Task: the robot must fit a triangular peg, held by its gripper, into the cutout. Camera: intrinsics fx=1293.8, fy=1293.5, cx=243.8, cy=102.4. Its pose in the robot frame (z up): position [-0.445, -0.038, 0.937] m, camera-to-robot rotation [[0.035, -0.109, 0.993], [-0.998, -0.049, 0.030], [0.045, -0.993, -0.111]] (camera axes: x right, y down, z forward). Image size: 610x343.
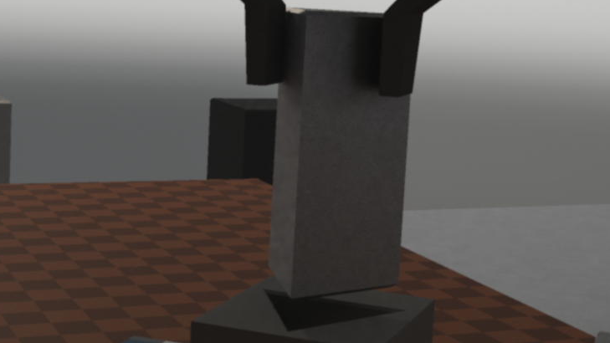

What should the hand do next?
It's lined up and straight, so push it straight in.

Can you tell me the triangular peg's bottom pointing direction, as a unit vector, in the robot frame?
[-0.02, 0.01, -1.00]

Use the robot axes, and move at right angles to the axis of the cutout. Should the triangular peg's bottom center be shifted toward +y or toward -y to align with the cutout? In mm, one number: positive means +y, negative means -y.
-0.3

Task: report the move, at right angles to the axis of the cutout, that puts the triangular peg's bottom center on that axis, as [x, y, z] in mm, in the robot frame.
[-0.2, -0.3, 0.0]
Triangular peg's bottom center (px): (318,285)
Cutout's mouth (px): (318,309)
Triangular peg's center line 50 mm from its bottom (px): (328,125)
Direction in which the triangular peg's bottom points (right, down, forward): [-0.05, 0.99, 0.09]
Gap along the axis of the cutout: 7.5 mm
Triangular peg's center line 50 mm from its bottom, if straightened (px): (327,125)
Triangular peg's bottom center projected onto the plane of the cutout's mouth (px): (317,309)
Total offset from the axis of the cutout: 0.4 mm
